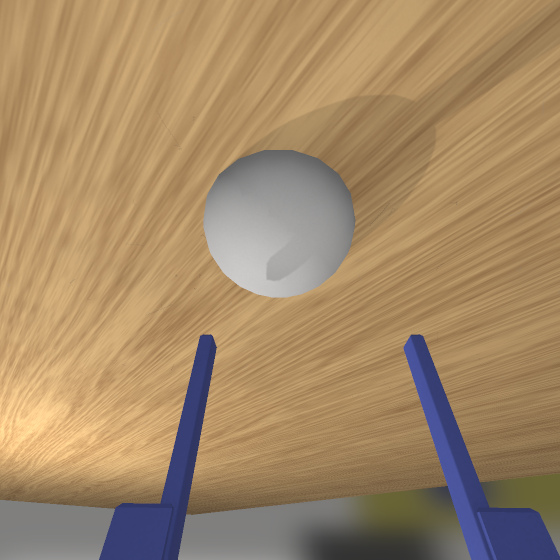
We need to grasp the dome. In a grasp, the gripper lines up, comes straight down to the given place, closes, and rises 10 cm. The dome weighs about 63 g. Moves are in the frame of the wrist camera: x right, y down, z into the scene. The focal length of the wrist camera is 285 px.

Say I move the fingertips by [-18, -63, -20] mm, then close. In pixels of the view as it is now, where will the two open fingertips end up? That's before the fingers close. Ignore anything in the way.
[150, 172] and [378, 169]

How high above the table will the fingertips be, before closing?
24 mm

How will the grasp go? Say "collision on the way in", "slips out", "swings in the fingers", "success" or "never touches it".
never touches it
